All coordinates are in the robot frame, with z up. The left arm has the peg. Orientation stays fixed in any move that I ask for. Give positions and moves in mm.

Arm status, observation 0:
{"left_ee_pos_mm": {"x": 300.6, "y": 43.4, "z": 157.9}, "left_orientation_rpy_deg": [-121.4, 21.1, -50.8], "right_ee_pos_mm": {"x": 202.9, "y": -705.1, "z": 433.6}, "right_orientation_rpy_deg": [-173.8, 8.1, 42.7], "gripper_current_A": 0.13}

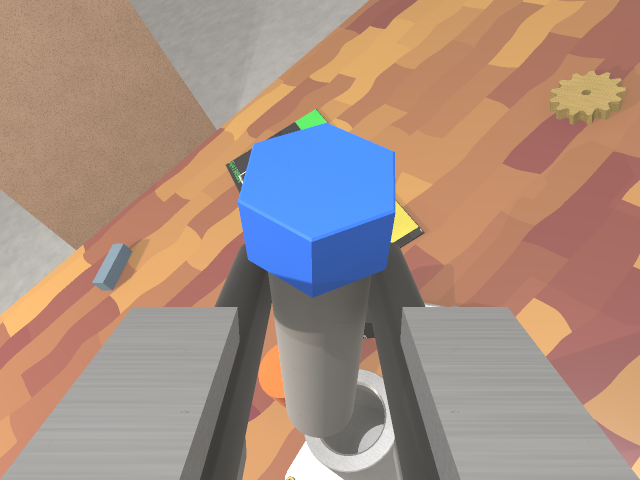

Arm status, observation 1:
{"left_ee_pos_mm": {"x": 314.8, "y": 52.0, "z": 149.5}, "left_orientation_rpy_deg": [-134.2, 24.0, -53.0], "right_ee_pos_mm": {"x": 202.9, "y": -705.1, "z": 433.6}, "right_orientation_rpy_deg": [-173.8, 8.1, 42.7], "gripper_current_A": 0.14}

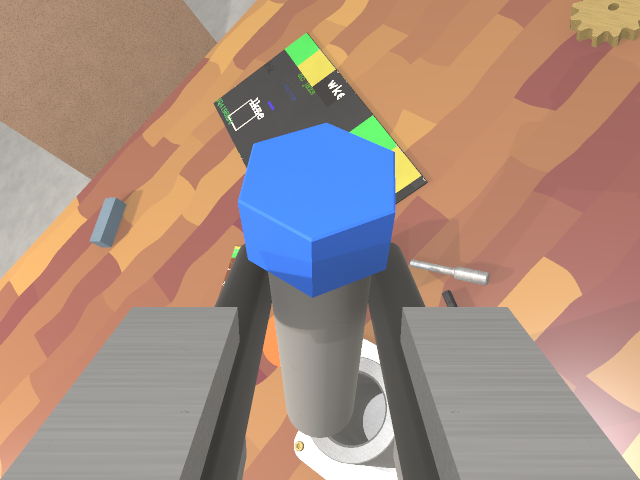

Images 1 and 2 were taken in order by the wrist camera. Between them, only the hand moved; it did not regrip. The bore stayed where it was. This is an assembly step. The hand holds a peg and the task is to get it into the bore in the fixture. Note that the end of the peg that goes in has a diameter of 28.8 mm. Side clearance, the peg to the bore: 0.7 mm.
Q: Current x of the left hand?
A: 314.8 mm

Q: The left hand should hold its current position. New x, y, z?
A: {"x": 314.8, "y": 52.0, "z": 149.5}
